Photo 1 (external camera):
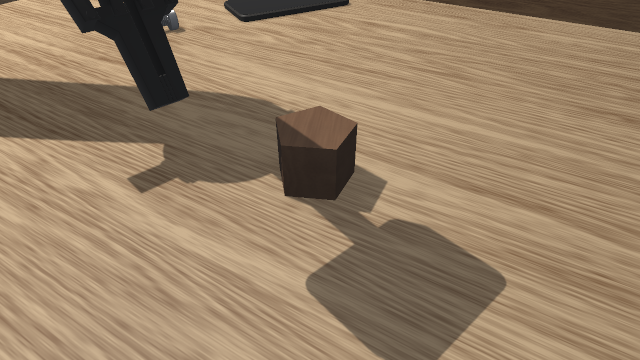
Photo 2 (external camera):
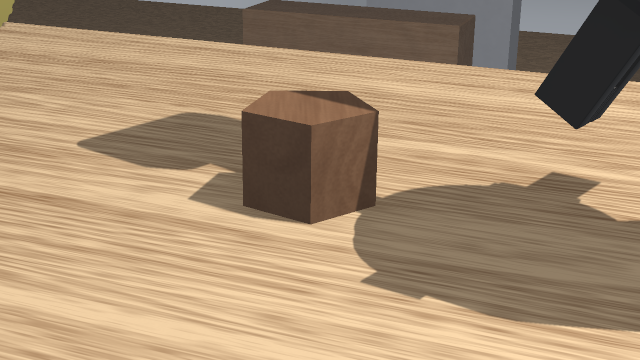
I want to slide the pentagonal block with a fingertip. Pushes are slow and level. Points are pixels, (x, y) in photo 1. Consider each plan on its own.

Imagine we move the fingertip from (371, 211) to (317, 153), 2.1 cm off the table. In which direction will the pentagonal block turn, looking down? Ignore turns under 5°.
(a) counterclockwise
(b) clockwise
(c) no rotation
c

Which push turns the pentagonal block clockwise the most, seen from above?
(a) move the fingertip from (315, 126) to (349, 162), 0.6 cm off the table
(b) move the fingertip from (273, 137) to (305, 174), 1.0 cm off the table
(a)

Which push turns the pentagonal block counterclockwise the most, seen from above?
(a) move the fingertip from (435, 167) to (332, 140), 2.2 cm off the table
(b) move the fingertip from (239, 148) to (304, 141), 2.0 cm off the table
(a)
